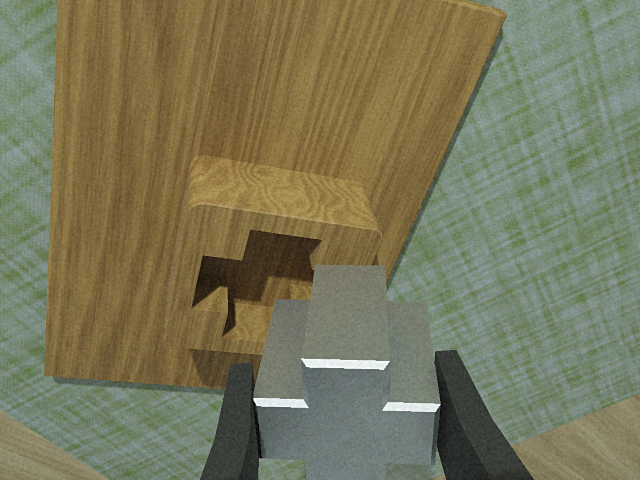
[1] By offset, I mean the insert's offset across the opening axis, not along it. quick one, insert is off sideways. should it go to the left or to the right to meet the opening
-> to the left
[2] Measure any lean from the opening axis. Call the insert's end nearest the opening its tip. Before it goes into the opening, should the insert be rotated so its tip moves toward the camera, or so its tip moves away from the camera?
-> It should be rotated so its tip moves toward the camera.
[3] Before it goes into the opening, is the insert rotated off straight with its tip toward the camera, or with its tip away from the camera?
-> It's rotated with its tip away from the camera.
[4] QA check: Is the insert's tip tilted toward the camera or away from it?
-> The tip is tilted 11° away from the camera.
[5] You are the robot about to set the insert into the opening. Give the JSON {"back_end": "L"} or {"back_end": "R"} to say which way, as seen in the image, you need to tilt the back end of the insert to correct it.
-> {"back_end": "R"}
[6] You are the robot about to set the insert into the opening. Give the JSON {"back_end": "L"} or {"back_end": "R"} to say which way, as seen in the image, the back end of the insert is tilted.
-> {"back_end": "L"}
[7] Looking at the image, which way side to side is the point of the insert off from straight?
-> Right
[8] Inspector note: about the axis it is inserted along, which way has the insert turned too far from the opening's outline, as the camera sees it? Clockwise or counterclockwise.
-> counterclockwise
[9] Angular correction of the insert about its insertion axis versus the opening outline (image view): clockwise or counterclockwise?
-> clockwise
